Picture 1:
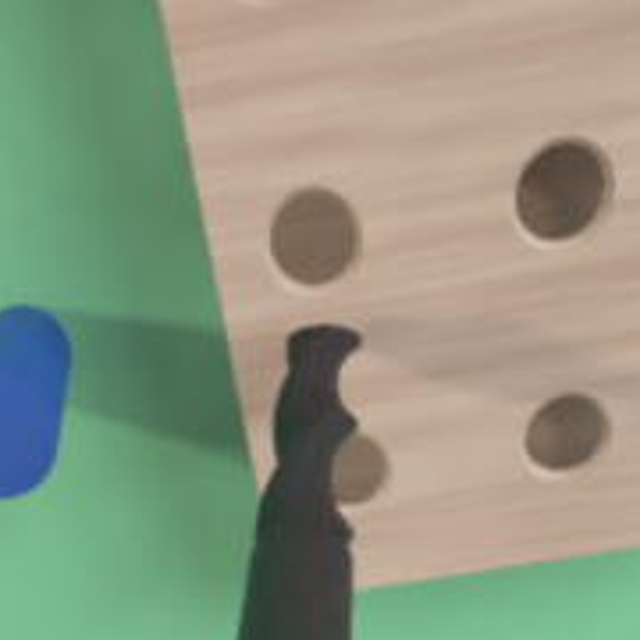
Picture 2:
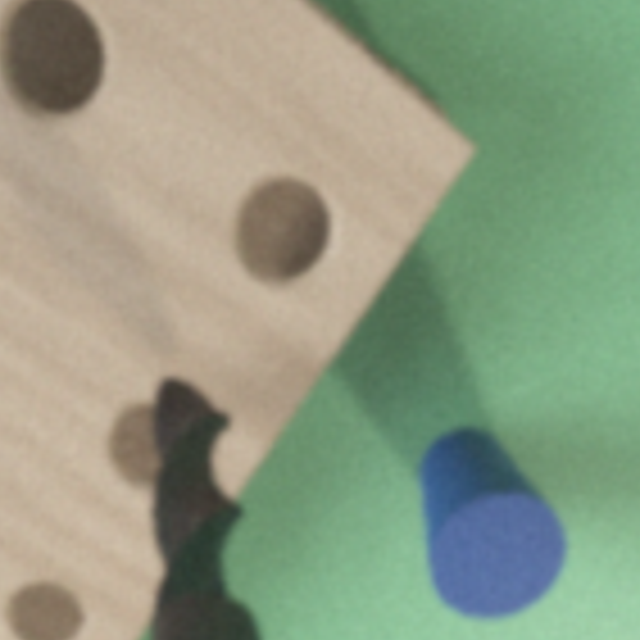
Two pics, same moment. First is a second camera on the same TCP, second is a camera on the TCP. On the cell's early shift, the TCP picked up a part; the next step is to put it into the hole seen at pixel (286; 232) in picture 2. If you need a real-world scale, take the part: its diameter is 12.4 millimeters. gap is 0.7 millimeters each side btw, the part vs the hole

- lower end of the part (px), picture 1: (324, 342)
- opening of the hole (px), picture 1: (346, 474)
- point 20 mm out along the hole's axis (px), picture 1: (350, 526)
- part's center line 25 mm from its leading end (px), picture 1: (317, 407)
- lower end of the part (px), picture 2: (190, 405)
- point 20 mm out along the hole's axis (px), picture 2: (291, 266)
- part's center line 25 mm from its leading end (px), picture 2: (195, 471)
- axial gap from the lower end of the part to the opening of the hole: 9.0 mm
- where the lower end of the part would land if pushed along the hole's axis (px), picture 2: (192, 385)
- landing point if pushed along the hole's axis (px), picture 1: (323, 322)
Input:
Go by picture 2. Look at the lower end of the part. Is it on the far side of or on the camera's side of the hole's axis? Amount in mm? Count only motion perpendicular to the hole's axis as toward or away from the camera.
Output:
22.3 mm to the far side
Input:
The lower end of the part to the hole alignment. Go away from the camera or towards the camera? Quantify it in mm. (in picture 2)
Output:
22.3 mm towards
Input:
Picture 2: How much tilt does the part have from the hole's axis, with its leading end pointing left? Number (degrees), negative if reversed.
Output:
3
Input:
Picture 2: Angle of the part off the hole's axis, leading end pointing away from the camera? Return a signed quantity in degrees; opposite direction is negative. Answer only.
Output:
-1
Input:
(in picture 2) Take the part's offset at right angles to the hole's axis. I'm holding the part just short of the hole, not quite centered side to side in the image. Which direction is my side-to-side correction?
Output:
Rightward.
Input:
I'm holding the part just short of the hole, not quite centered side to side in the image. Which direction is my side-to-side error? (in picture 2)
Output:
Leftward.
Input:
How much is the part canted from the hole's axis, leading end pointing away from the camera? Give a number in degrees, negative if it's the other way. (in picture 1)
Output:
-1
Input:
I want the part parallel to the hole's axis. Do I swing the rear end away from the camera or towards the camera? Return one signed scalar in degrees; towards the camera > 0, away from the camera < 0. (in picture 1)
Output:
1
